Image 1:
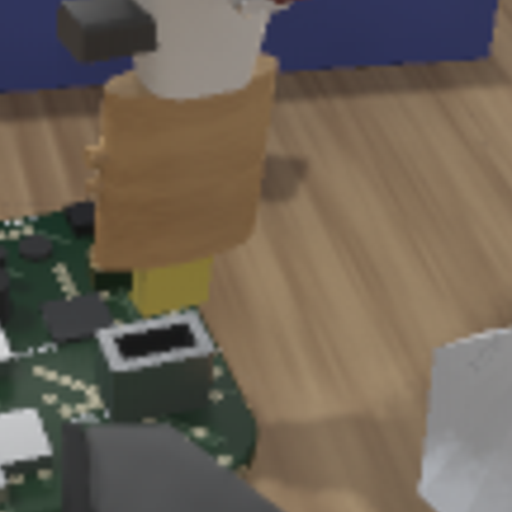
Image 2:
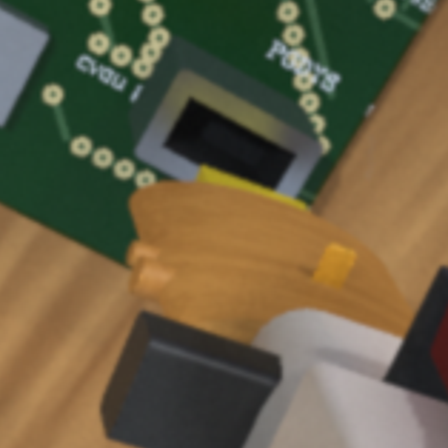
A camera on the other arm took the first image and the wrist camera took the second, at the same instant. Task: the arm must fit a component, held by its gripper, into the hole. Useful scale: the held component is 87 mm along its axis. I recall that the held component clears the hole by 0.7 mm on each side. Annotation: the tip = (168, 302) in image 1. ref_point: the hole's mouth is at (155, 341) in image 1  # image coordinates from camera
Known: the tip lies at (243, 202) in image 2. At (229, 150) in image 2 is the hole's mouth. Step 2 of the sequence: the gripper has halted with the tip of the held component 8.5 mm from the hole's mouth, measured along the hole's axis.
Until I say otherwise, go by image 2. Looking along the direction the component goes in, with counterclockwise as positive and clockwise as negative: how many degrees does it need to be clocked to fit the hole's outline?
-7.0°
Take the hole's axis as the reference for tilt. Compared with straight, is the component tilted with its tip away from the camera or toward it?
It's tilted with its tip toward the camera.
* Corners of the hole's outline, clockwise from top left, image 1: (111, 337), (187, 322), (198, 345), (122, 361)
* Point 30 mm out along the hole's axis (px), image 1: (161, 176)
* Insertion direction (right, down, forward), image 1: [0.03, 0.79, 0.61]
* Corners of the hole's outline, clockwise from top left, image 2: (190, 95), (297, 154), (267, 203), (161, 146)
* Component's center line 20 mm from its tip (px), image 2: (285, 291)
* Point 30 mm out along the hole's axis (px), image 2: (269, 274)
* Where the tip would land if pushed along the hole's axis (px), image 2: (233, 170)
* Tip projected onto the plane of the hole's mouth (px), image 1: (166, 346)
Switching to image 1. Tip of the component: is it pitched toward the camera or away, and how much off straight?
Toward, 2.1°
